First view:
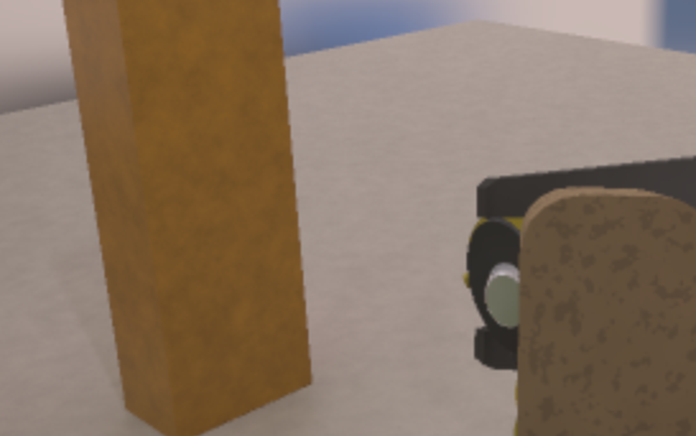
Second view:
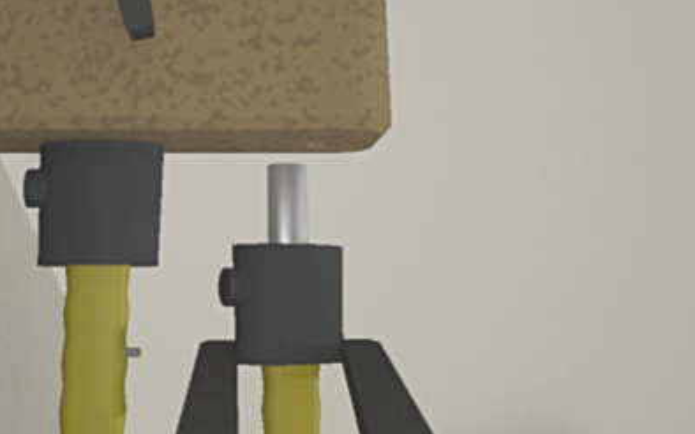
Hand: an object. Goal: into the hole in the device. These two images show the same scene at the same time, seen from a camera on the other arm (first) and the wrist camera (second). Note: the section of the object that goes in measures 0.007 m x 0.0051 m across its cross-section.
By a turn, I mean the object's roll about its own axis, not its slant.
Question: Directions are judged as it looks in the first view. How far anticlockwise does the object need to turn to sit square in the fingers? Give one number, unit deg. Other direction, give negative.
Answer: -19.2
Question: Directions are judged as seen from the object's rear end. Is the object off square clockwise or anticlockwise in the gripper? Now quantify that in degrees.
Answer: Clockwise, 19.2°
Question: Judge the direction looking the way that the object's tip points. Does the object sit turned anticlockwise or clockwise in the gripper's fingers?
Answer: Clockwise
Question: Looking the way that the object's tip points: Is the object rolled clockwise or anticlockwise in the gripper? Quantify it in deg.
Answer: Clockwise, 19.2°
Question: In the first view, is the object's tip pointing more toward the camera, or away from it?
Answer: Toward
